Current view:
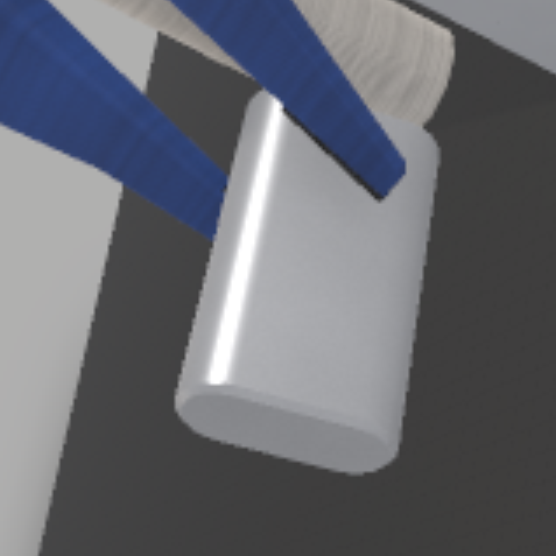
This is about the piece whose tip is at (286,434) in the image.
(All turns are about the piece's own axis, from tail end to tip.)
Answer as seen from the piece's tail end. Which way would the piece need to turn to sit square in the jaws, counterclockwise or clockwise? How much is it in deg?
Counterclockwise, 17°
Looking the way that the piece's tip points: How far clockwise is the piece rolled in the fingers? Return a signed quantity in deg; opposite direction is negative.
+17
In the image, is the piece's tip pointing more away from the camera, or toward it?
Toward
